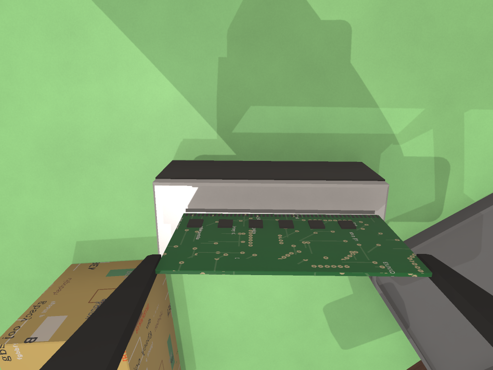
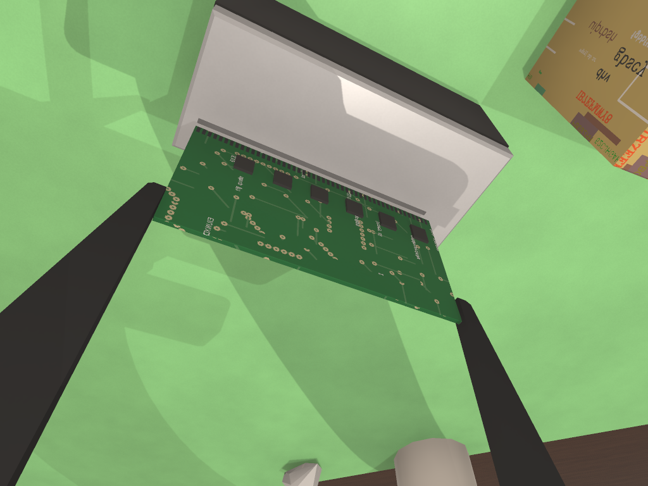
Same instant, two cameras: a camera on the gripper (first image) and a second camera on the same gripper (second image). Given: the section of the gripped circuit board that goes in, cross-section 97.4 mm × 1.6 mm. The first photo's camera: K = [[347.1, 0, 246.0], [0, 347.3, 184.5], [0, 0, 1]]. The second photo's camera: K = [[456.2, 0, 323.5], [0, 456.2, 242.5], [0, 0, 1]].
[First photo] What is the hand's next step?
It's lined up and straight, so push it straight in.

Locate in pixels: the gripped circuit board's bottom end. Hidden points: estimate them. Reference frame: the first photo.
(280, 215)

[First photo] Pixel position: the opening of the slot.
(279, 211)

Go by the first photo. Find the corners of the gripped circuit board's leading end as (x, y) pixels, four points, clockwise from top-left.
(188, 213), (373, 214), (372, 217), (188, 216)

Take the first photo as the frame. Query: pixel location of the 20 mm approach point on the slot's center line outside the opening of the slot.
(283, 227)

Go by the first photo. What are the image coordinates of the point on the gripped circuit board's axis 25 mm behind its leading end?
(285, 237)

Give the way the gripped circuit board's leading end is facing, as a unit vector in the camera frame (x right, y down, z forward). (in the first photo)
[0.01, -0.29, 0.96]

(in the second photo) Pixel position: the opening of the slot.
(320, 170)

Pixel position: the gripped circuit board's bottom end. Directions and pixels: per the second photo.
(320, 178)

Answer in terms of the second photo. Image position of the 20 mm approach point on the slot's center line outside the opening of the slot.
(321, 199)

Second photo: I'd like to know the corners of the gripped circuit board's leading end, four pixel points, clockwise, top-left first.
(202, 128), (423, 218), (421, 221), (201, 132)

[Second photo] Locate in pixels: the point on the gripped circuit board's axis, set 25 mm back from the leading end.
(321, 216)

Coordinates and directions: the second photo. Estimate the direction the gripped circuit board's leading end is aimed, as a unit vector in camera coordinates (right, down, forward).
[-0.02, -0.63, 0.78]

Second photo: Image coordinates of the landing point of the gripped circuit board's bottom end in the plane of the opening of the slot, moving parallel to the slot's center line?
(320, 170)

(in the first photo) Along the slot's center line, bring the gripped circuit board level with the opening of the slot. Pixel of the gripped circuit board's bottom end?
(279, 211)
